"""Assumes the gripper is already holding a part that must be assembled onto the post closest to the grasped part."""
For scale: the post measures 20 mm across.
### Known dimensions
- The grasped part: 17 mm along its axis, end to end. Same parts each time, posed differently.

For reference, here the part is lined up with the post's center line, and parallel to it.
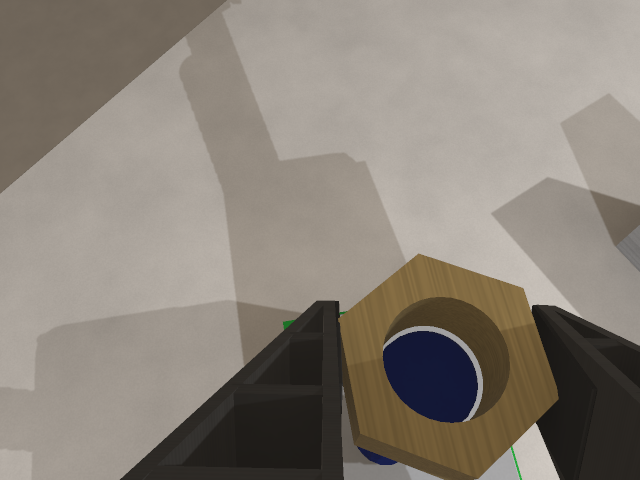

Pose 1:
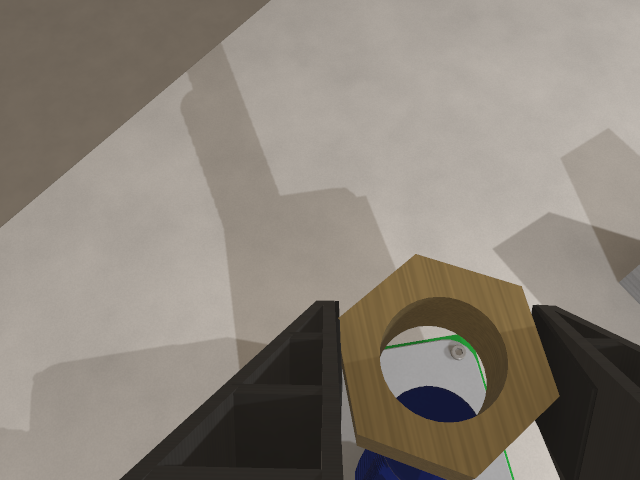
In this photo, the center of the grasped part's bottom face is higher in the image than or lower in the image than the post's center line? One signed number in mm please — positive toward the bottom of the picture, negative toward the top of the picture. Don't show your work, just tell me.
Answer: -10.2
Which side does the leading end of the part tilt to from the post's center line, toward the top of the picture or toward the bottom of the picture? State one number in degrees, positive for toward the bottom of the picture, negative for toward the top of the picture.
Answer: -2
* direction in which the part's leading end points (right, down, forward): [0.05, 0.42, 0.90]

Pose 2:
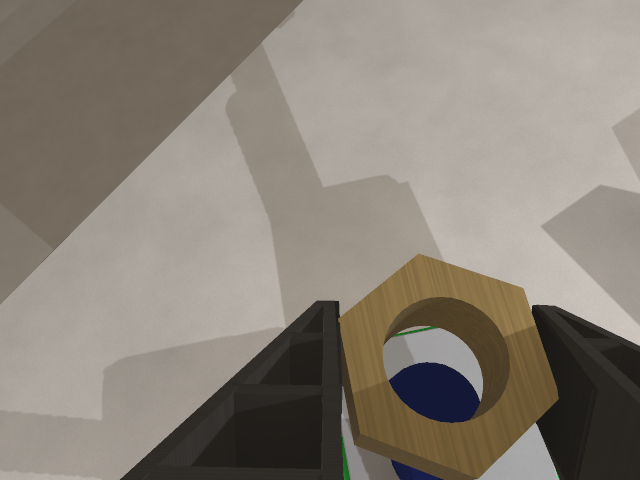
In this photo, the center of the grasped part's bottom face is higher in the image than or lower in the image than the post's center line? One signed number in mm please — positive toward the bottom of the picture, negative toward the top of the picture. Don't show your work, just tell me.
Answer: -5.3
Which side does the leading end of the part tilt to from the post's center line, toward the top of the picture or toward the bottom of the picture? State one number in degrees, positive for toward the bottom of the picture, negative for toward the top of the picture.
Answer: -2
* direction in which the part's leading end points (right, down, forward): [0.00, 0.42, 0.91]

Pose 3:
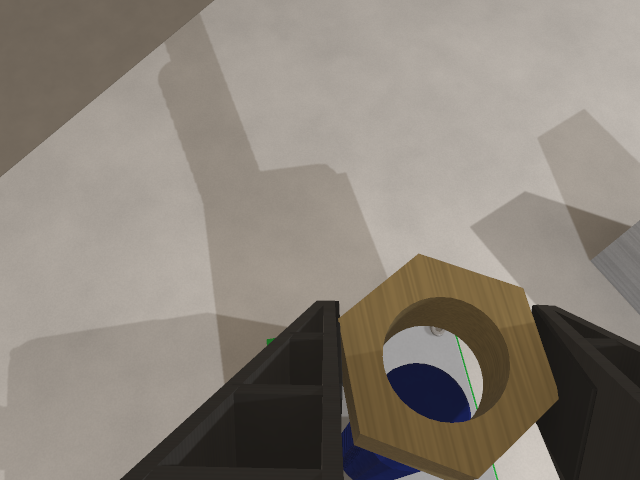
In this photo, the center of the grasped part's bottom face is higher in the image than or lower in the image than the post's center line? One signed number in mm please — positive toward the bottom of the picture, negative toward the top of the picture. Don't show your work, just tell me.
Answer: -5.7
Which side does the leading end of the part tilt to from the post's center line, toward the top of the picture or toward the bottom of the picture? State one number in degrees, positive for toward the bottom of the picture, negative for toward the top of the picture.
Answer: 0
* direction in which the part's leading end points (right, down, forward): [0.00, 0.42, 0.91]

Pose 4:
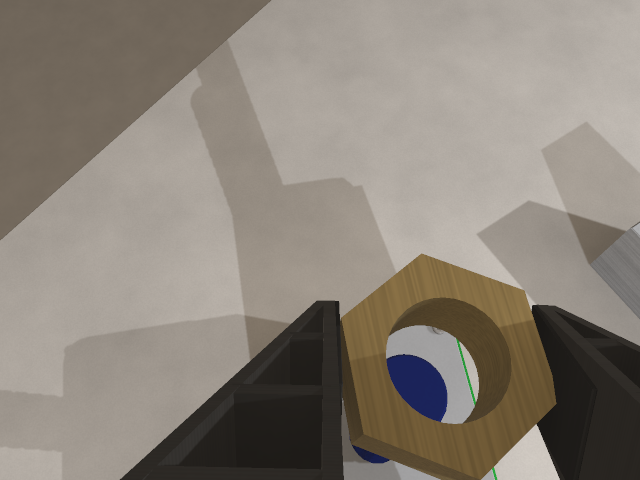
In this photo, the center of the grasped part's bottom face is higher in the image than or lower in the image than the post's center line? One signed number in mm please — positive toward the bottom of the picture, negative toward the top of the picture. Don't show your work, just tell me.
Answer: +2.4
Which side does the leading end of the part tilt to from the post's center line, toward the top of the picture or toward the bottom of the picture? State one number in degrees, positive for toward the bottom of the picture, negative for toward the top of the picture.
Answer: -1
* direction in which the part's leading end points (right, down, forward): [-0.06, 0.41, 0.91]

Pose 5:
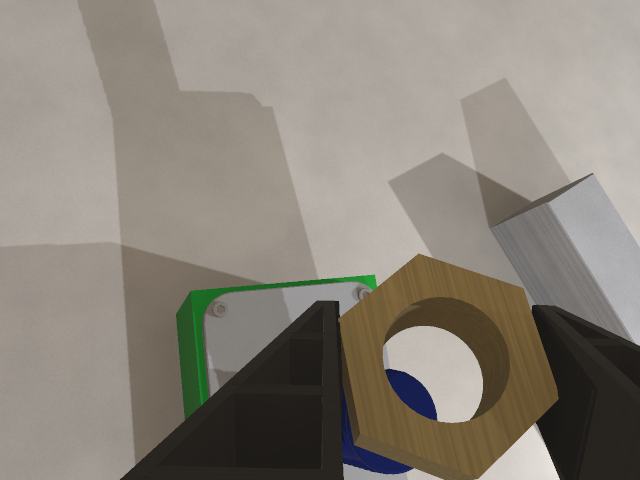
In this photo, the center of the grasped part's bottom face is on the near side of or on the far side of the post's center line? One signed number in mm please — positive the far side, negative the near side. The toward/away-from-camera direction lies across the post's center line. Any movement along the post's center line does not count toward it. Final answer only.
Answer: +4.3
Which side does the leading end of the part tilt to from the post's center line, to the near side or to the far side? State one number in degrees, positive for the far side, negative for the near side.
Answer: +18
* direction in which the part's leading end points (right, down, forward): [0.00, 0.42, 0.91]
